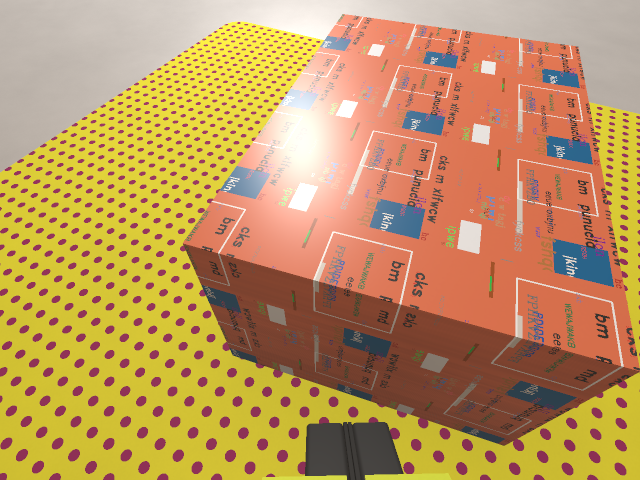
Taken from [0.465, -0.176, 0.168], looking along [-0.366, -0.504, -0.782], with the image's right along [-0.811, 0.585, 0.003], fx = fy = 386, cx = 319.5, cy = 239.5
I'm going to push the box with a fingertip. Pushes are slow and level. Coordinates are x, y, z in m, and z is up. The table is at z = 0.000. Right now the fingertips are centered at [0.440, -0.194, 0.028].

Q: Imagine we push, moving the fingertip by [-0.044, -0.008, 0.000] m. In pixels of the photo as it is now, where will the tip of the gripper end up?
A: [424, 343]

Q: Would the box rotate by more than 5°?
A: Yes.

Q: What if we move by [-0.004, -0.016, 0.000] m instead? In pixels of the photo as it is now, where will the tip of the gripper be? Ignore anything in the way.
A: [327, 387]

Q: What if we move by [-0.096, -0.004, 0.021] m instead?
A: [540, 253]

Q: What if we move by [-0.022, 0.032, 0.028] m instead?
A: [500, 466]

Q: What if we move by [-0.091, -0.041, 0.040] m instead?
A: [471, 168]

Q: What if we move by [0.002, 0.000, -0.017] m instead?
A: [340, 449]
